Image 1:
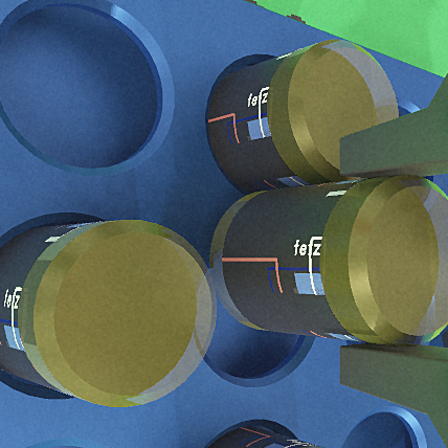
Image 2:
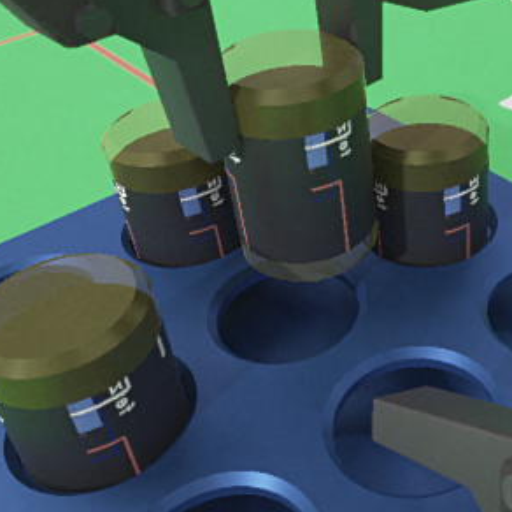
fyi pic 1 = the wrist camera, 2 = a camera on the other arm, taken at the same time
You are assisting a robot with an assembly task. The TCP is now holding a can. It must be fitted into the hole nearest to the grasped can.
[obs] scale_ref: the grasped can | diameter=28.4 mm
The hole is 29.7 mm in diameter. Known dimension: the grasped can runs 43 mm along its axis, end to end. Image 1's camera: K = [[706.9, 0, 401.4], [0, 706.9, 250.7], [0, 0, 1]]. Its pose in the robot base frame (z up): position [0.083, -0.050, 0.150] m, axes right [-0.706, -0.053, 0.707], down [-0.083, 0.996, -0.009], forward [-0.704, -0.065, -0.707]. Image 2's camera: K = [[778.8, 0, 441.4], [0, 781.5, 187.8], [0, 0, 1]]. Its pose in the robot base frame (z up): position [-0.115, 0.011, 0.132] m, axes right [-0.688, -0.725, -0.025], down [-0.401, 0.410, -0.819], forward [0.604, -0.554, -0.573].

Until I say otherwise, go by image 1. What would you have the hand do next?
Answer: Shift the can 11 mm toward the bottom of the picture and 5 mm to the far side. Then slide it straight in.
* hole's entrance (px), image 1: (260, 310)
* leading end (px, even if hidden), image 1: (265, 260)
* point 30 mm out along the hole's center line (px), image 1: (351, 318)
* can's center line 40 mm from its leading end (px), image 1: (406, 260)
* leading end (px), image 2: (311, 242)
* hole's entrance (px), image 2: (287, 304)
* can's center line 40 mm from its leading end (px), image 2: (287, 74)
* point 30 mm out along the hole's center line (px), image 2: (265, 185)
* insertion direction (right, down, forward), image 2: [0.03, 0.82, 0.57]
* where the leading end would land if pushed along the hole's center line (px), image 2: (315, 270)
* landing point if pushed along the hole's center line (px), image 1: (245, 260)
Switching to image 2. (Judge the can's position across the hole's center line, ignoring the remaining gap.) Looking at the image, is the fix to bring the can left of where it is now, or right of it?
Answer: The fix is to bring it left.
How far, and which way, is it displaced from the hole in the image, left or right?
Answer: 7 mm right
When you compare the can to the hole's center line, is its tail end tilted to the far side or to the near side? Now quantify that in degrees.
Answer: near side, 1 degree
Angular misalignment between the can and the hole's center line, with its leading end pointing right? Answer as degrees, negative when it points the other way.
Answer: 0
